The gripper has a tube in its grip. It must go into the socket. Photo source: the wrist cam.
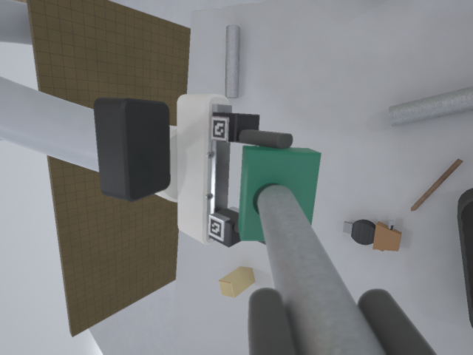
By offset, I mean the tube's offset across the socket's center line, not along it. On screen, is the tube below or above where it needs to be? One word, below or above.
above

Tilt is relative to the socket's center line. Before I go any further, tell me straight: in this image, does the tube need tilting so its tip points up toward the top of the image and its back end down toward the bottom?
No

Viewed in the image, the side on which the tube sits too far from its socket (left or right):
Right

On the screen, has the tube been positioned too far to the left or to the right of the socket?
It has been positioned too far to the right.

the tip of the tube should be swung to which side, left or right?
left

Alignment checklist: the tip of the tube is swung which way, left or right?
right
